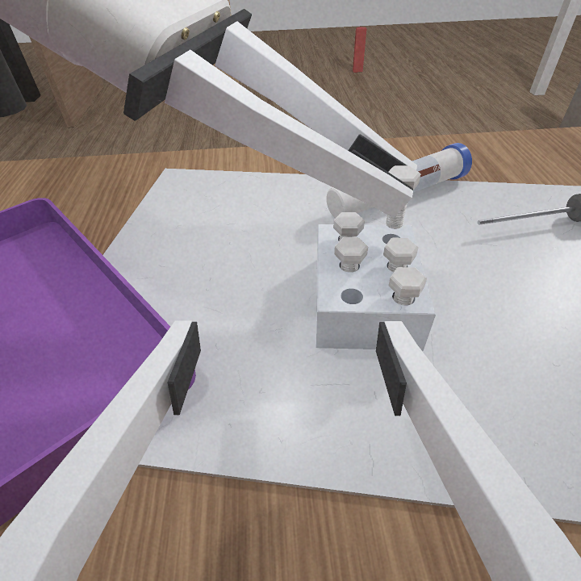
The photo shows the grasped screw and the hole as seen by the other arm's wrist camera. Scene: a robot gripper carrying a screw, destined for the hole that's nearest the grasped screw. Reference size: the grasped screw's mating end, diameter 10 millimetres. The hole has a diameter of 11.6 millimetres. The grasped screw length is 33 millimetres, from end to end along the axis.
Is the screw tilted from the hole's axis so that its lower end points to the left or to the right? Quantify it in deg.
0°
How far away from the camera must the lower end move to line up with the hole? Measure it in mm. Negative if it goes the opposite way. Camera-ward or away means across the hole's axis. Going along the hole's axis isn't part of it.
-0.7
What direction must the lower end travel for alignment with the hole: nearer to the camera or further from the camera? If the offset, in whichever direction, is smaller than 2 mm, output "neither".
neither
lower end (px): (394, 224)
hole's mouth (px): (391, 239)
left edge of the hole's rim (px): (382, 238)
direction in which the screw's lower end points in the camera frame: [0.03, 0.71, 0.71]
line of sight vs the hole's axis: 53°
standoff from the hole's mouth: 10.6 mm
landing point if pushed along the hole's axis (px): (391, 238)
